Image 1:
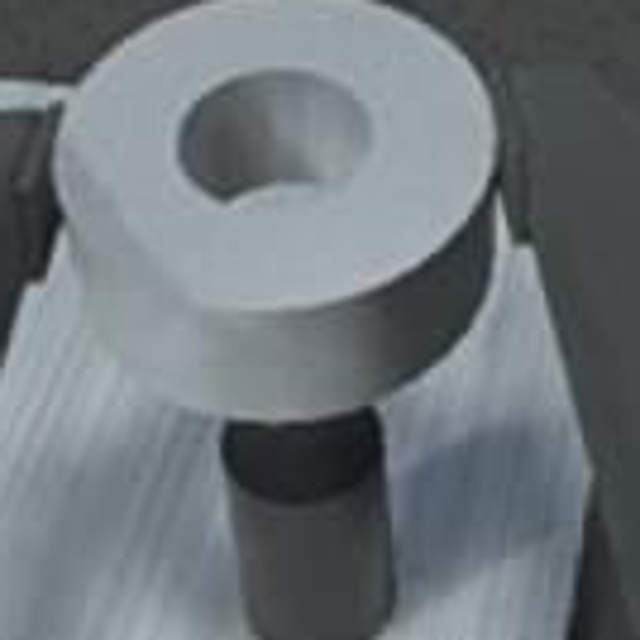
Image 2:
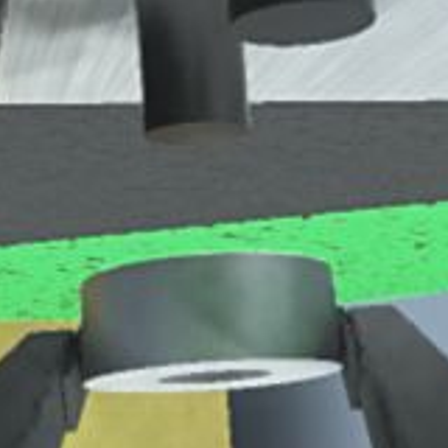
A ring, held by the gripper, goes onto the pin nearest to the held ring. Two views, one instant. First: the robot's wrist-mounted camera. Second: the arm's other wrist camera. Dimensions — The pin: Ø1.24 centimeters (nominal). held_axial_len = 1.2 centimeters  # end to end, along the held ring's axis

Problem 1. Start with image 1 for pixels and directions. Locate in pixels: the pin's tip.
(302, 439)
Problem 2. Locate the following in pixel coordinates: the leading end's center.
(287, 252)
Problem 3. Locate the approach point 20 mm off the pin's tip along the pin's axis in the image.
(281, 244)
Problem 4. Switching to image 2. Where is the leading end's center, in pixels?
(207, 277)
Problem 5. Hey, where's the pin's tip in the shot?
(197, 134)
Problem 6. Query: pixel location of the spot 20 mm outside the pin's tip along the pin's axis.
(210, 306)
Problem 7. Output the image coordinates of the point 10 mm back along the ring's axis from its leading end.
(212, 362)
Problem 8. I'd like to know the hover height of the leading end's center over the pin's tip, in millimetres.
16.4 mm
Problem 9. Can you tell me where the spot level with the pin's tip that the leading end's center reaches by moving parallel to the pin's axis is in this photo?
(197, 139)
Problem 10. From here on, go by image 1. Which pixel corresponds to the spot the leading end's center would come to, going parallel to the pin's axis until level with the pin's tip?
(303, 410)
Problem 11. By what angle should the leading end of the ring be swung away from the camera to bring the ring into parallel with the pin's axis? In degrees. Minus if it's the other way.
-5
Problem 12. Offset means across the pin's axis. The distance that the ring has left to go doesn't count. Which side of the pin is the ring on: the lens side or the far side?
the far side
